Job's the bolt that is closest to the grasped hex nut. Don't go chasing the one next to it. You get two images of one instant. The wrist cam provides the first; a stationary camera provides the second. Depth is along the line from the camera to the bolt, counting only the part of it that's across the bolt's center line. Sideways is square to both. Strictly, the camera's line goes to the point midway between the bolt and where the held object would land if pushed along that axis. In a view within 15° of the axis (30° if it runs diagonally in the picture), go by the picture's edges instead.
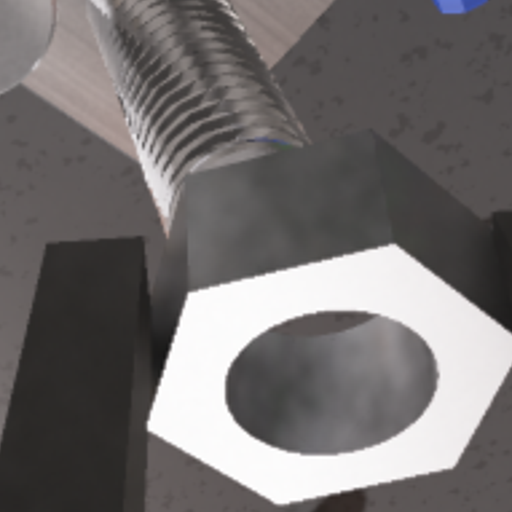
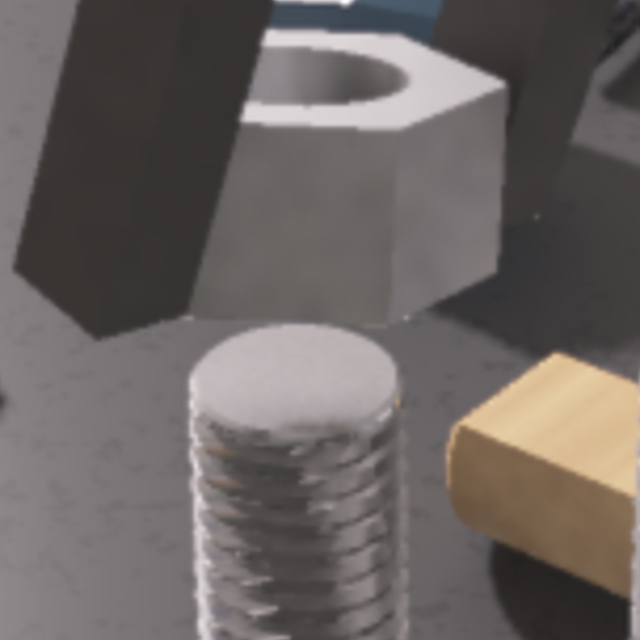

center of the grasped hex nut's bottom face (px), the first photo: [315, 266]
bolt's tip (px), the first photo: [252, 217]
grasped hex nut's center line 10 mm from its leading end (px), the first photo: [324, 334]
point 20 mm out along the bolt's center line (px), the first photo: [300, 323]
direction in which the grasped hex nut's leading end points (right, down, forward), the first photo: [-0.05, -0.70, 0.71]
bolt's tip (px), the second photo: [295, 376]
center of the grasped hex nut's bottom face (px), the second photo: [282, 264]
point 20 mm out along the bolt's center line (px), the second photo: [290, 182]
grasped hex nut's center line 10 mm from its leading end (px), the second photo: [286, 153]
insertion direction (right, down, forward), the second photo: [0.06, 0.88, 0.48]
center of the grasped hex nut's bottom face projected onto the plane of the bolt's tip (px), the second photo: [286, 400]
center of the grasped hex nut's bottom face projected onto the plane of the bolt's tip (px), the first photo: [280, 196]

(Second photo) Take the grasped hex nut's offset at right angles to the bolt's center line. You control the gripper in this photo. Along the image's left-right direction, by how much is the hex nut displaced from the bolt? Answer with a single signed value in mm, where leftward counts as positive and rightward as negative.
+0.9 mm

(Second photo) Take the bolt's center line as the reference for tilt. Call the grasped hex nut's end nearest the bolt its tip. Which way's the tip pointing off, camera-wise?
Toward the camera.

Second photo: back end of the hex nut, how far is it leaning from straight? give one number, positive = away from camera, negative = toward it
+12°

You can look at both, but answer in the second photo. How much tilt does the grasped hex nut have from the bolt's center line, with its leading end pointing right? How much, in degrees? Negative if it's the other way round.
-4

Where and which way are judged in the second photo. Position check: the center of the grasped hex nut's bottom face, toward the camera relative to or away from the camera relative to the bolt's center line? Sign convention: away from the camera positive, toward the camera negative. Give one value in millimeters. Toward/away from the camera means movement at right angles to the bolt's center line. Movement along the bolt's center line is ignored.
-3.8
